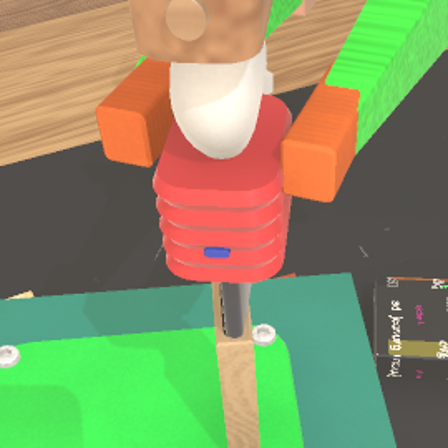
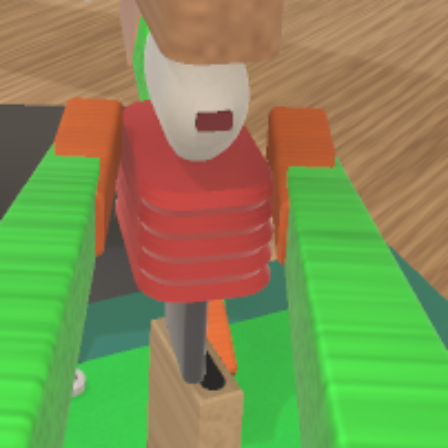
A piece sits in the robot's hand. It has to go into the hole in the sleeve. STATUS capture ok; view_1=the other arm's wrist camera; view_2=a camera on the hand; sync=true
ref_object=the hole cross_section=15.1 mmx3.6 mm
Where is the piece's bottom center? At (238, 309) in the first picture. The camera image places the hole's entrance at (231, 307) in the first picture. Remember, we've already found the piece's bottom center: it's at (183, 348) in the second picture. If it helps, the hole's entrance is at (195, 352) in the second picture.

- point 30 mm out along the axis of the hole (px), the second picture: (204, 163)
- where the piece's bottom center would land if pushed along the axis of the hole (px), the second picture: (183, 350)
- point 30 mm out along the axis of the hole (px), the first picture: (217, 151)
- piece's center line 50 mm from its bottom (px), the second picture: (196, 15)
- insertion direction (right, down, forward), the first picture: [0.00, 0.64, 0.76]

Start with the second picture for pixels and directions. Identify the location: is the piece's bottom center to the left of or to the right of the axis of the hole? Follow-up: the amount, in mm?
left, 1.6 mm

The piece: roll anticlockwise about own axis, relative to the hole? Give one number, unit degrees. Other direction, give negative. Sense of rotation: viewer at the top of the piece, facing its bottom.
-11
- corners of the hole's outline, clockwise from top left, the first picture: (219, 280), (238, 278), (244, 336), (223, 337)
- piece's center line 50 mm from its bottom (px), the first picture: (214, 4)
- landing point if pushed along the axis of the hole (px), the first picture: (238, 310)
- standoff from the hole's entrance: 0.2 mm

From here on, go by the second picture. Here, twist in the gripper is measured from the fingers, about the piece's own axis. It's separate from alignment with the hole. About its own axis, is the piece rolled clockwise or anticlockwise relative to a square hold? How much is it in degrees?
anticlockwise, 14°

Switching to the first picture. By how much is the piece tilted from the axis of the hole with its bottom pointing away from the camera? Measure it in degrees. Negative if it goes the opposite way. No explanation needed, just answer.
1

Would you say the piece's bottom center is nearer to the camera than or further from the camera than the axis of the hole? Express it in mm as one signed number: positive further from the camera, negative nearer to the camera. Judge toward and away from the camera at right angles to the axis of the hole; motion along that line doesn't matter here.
-1.1
